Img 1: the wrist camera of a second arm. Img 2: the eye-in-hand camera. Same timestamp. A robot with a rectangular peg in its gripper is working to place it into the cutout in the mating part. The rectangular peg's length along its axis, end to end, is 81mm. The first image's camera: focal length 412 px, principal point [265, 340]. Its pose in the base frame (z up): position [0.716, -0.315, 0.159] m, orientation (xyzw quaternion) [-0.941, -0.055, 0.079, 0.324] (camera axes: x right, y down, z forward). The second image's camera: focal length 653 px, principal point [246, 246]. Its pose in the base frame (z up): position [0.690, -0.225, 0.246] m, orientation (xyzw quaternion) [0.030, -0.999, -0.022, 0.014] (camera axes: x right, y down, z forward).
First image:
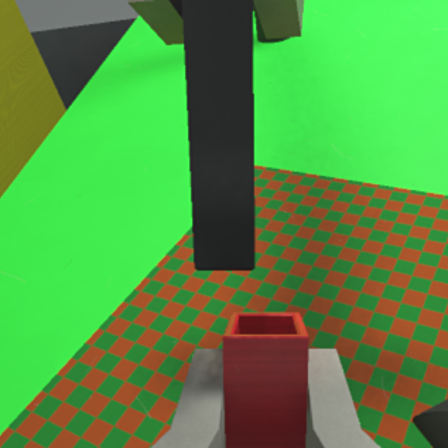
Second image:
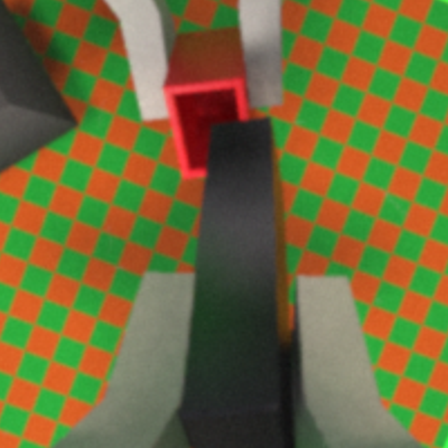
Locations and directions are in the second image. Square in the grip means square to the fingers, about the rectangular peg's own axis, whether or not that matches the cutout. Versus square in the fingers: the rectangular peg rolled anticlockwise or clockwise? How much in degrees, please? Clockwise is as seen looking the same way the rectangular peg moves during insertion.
11 degrees anticlockwise
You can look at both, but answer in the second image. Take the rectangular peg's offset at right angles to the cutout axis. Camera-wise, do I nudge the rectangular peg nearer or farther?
farther
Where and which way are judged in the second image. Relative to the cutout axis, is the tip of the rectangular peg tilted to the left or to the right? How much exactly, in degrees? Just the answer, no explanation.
0 degrees
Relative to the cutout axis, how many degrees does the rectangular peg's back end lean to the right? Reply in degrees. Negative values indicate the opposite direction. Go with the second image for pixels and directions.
0
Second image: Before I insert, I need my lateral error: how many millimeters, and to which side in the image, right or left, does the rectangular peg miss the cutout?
9.5 mm, right
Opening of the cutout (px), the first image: [265, 323]
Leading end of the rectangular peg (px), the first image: [227, 266]
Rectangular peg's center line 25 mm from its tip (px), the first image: [224, 159]
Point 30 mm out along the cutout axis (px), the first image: [265, 202]
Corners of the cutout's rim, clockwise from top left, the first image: [238, 314], [292, 314], [298, 334], [233, 334]
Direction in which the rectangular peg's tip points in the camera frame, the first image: [0.00, 0.96, 0.27]
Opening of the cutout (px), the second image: [211, 131]
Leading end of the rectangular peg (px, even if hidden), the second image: [248, 157]
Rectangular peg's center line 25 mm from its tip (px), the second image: [247, 220]
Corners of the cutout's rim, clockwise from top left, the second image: [173, 95], [235, 88], [246, 165], [189, 171]
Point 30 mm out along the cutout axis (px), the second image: [203, 198]
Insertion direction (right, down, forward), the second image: [0.01, -0.63, 0.78]
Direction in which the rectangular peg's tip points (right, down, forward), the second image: [0.01, -0.63, 0.78]
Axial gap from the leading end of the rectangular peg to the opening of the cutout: 14.6 mm
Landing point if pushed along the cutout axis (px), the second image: [249, 127]
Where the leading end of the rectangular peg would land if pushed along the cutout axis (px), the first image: [228, 323]
